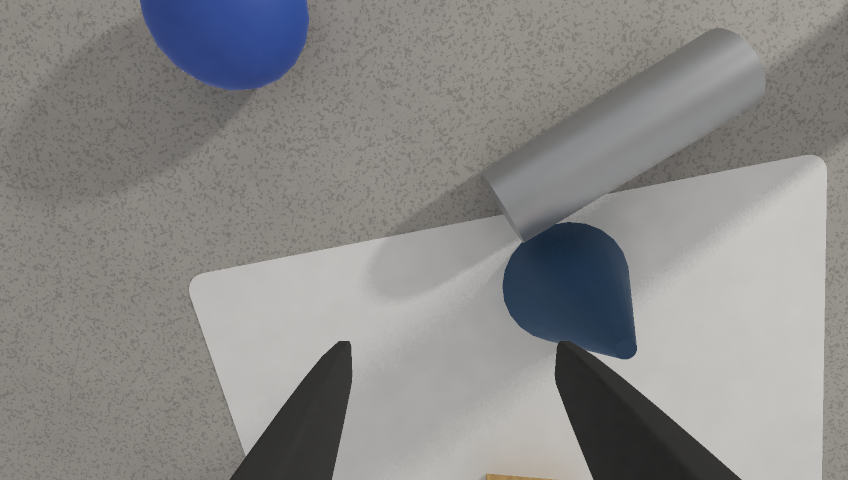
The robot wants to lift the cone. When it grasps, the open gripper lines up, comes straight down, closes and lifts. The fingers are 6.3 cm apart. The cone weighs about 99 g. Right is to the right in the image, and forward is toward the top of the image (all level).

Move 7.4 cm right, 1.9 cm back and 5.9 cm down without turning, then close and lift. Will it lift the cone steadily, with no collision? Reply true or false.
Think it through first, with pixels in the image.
Open fingertips: [539, 332] and [680, 332]
Their height above the table: 5.0 cm
Way in: clear.
The fingers overlap it by 2.6 cm from their tips.
Width at the pads: 2.9 cm
Once gripped, the pads press on it about 20° from head-on.
Weight: about 99 g
Center of mass: [578, 298], 0.5 cm horizontally from the middle of where it's gripped
The pads can hold that.
Answer: true

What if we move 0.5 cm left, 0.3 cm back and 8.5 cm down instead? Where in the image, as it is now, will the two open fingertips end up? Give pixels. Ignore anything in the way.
[367, 279] and [495, 279]

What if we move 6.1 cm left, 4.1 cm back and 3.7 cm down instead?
[219, 407] and [373, 407]
